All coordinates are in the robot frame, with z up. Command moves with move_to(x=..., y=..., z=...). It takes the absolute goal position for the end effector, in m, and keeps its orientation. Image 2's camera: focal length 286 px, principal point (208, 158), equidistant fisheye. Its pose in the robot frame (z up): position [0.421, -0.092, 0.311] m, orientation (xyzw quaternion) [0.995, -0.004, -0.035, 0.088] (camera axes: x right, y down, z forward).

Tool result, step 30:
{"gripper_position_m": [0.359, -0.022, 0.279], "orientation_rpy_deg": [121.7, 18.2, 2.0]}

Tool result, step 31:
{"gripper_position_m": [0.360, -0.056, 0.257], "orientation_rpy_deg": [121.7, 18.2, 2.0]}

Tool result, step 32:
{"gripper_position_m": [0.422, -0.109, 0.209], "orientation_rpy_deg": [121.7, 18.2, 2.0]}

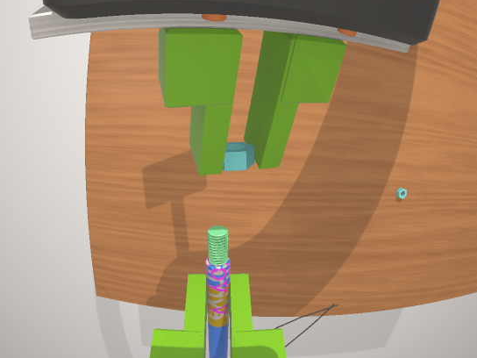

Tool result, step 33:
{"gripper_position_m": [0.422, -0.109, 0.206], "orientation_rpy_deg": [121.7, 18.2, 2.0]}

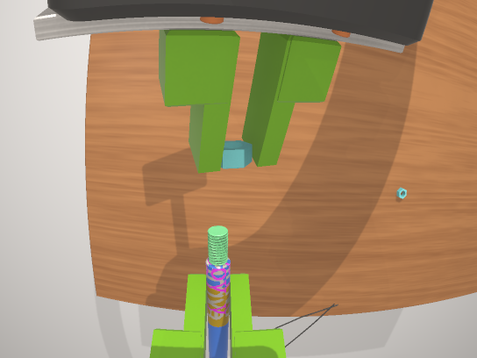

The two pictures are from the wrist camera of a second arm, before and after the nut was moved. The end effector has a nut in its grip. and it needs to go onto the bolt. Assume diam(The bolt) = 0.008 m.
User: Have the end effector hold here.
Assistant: move_to(x=0.422, y=-0.109, z=0.206)
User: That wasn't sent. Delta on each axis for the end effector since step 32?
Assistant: [0.000, 0.000, -0.003]
